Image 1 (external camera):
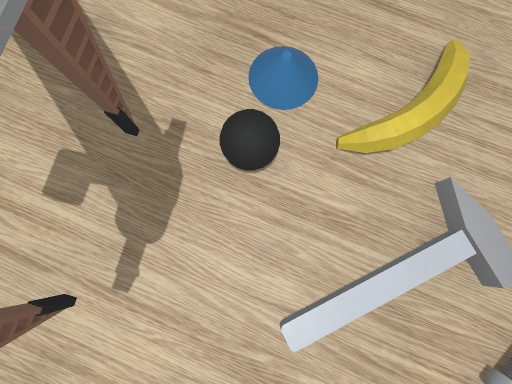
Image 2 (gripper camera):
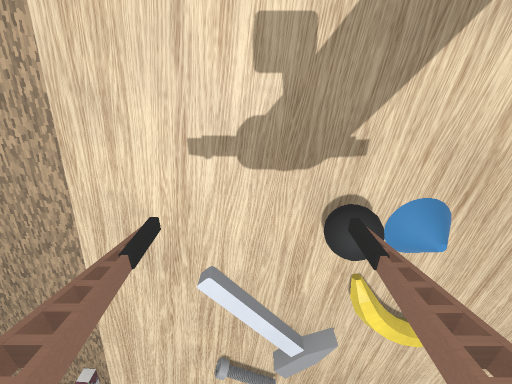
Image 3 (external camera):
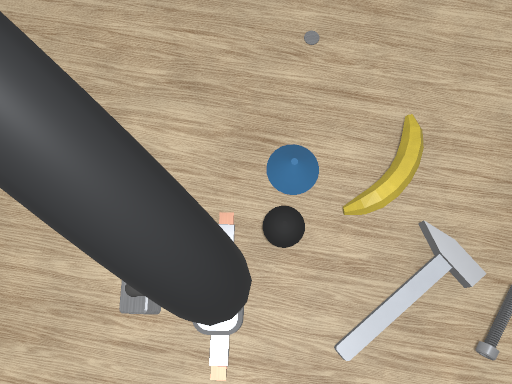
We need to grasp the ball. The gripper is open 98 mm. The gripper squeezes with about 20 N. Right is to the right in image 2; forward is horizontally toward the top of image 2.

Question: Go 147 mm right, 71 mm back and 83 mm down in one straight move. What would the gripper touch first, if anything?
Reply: The ball
